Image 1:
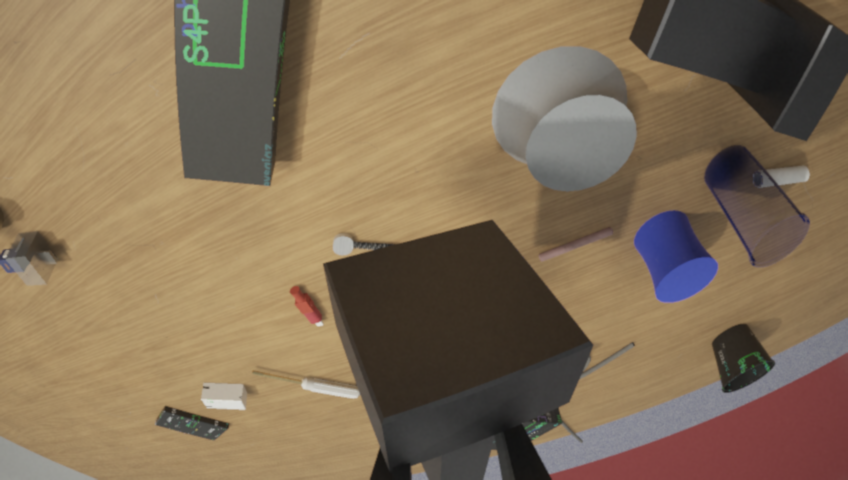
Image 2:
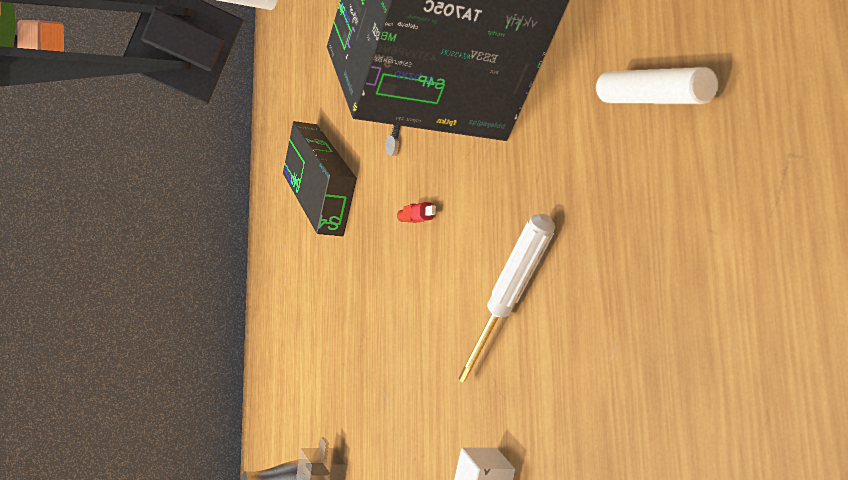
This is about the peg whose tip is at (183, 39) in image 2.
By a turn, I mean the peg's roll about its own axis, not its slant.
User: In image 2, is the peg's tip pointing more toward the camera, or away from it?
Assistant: Toward
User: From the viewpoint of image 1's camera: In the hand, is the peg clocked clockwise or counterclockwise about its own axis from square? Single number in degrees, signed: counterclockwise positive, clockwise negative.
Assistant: +20
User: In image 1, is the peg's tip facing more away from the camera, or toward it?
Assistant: Away
